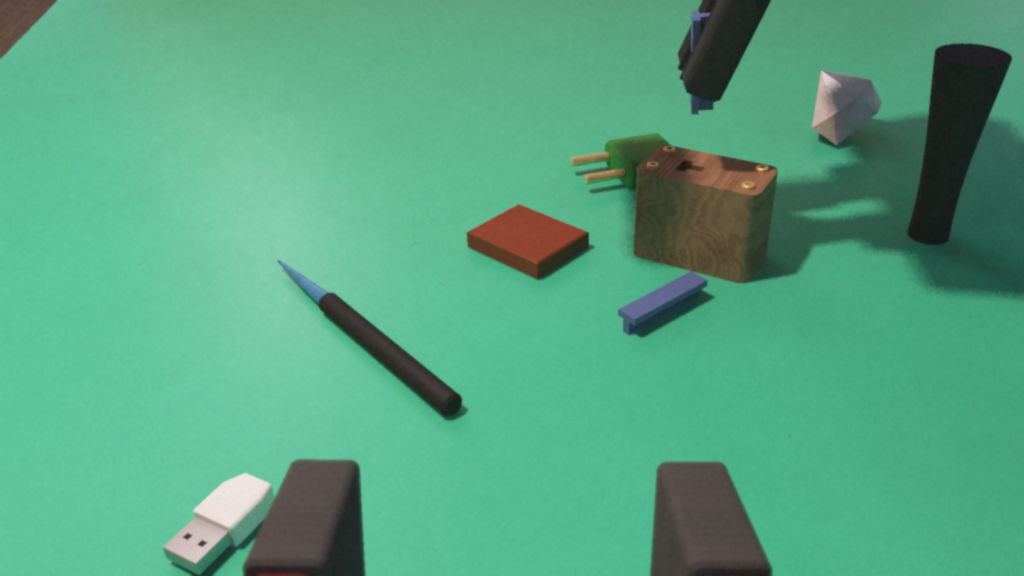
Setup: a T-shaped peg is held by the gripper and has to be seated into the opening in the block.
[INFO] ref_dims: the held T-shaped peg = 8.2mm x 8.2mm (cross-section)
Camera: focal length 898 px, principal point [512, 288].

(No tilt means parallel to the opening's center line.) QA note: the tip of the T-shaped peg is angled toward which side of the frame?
Right
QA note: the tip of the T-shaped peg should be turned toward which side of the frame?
Left
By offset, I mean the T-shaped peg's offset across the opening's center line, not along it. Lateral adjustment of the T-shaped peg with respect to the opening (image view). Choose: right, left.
Left
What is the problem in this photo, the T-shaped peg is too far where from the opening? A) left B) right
B
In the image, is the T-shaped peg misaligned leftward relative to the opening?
No
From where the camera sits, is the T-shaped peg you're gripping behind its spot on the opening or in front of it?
Behind
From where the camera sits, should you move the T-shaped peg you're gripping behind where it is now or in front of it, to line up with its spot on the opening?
In front
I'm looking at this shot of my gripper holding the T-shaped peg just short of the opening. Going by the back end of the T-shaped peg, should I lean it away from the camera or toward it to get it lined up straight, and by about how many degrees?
Away from the camera, 8°
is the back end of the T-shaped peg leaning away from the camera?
no
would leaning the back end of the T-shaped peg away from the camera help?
yes
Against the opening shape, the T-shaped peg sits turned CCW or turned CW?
CCW
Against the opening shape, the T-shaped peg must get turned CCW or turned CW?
CW
